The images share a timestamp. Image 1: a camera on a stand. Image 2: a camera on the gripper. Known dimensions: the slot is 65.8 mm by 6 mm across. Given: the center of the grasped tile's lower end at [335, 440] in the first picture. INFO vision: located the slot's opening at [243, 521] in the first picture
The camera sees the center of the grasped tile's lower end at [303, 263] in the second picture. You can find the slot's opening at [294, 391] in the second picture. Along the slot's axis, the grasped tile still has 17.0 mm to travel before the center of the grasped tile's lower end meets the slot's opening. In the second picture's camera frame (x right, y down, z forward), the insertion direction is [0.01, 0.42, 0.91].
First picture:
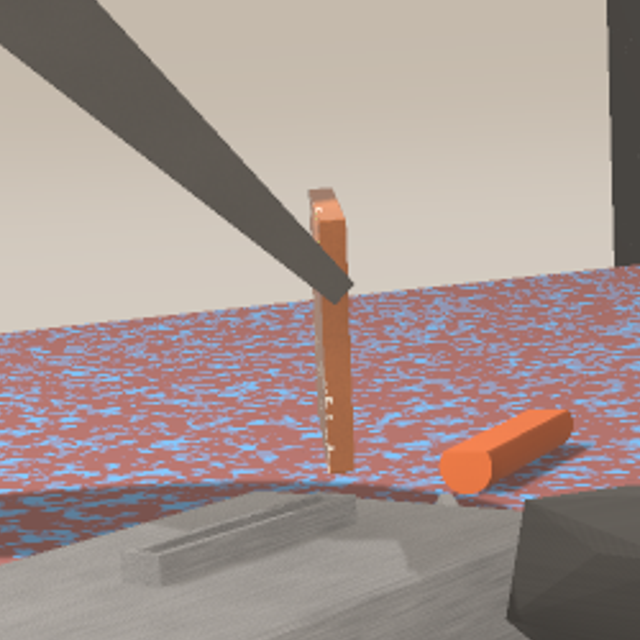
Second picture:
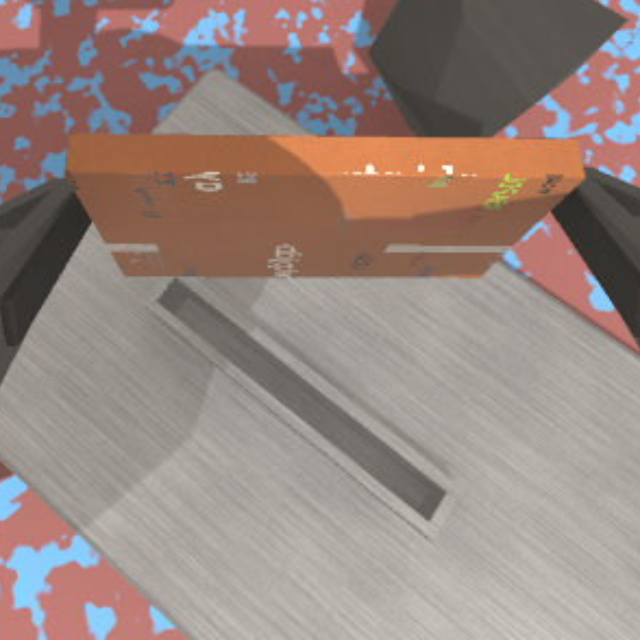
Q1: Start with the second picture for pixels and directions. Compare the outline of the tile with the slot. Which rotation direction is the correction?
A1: Clockwise

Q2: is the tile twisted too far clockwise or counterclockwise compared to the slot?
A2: counterclockwise

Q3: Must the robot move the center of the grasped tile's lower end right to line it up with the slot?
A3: no

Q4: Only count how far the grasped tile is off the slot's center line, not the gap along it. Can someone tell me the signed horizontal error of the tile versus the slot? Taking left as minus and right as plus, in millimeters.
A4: +2 mm

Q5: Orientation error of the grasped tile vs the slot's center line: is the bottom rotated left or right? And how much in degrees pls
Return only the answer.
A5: 3° left

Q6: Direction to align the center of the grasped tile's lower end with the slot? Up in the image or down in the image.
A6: down
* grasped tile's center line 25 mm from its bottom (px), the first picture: [330, 325]
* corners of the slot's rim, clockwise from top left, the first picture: [135, 550], [320, 494], [342, 495], [157, 552]
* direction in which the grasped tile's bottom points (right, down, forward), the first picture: [0.04, 0.97, 0.25]
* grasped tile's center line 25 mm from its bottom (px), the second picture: [312, 220]
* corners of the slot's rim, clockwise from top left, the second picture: [175, 277], [446, 492], [429, 521], [156, 300]
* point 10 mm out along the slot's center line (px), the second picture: [294, 385]
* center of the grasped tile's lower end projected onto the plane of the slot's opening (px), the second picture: [302, 284]
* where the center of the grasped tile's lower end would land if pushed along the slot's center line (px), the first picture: [339, 517]
